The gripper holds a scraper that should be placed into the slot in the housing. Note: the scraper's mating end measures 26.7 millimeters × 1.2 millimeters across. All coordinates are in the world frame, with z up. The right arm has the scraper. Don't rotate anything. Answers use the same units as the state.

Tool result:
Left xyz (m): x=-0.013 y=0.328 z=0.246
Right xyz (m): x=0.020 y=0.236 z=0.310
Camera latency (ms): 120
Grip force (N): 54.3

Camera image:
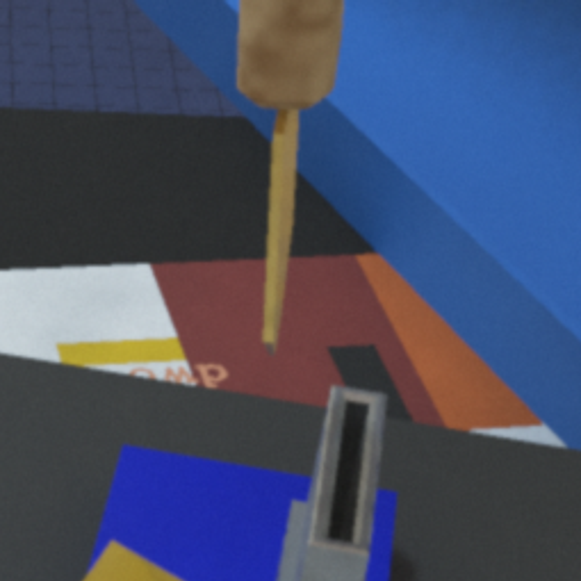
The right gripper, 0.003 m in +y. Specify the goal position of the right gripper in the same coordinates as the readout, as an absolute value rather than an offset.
x=0.020 y=0.239 z=0.310
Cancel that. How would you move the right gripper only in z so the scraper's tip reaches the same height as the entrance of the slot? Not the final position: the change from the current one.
x=0.000 y=0.000 z=-0.010
